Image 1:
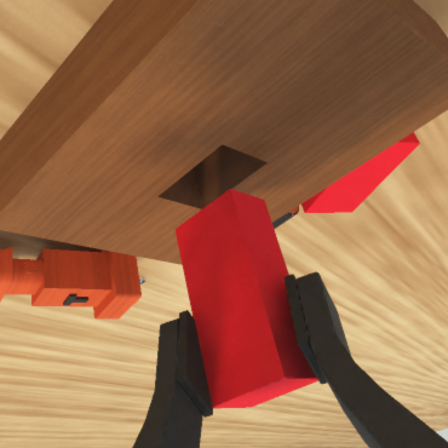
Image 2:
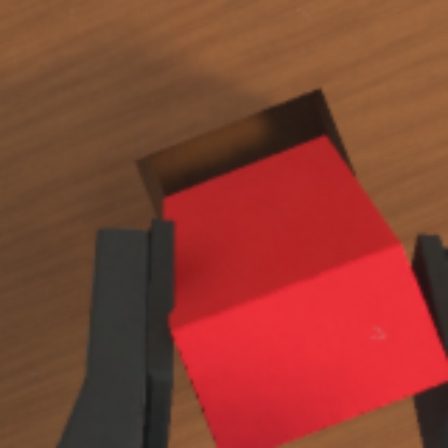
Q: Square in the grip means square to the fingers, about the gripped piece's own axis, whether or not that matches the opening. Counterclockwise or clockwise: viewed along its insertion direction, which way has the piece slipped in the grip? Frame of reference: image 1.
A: It has slipped counterclockwise in the grip.
